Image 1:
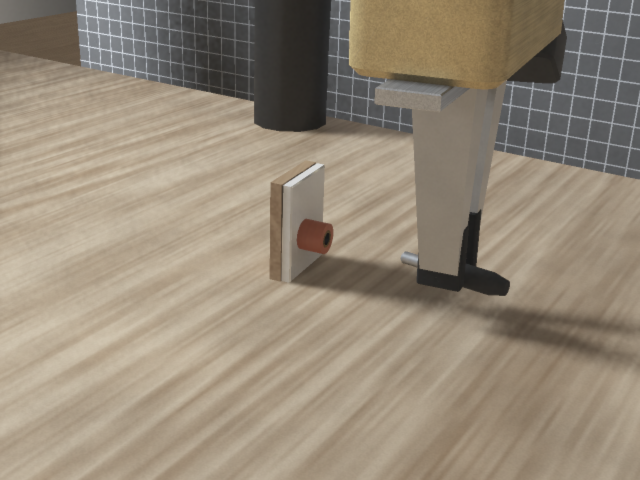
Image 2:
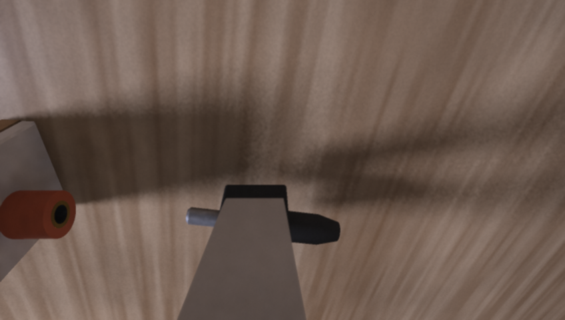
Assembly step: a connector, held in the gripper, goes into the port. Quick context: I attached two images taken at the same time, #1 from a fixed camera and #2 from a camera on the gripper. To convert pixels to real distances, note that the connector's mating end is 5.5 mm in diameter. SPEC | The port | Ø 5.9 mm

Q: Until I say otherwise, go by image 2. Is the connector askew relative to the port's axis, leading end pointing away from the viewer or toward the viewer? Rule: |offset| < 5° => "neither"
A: Toward
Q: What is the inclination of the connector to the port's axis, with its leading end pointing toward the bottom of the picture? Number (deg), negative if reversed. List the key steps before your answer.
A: Leading end at [187, 215]
30 mm back along its center line: [280, 225]
If it were straight, that would be at [281, 214]
The difference has a component of 10.6 px toward the bottom of the picture
At about 3.12 px/mm, that's 10.6 / 3.12 = 3.4 mm
Its rear end leans asin(3.4 / 30) = 7° that way, so its leading end points toward the top of the picture
Answer: -7
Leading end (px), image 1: [402, 256]
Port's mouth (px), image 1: [326, 238]
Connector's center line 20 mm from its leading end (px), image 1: [442, 268]
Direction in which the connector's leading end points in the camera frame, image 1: [-0.83, -0.26, 0.50]
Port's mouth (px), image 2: [60, 214]
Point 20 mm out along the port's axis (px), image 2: [128, 213]
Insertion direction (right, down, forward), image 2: [-1.00, -0.01, -0.07]
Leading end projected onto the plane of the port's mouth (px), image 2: [62, 215]
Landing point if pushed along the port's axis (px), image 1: [326, 239]
